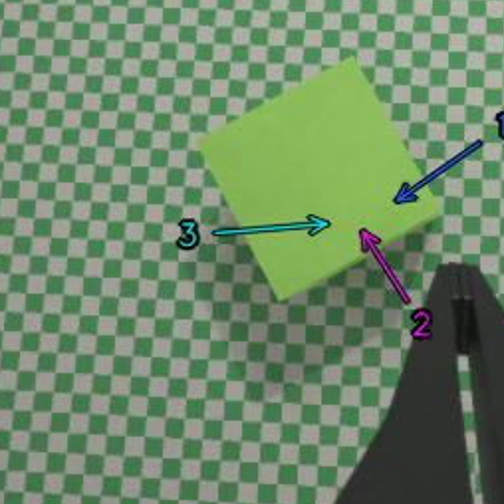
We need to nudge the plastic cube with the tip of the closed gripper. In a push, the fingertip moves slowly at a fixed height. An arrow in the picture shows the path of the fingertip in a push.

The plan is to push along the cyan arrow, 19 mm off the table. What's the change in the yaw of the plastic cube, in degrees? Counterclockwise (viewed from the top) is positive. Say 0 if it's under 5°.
18
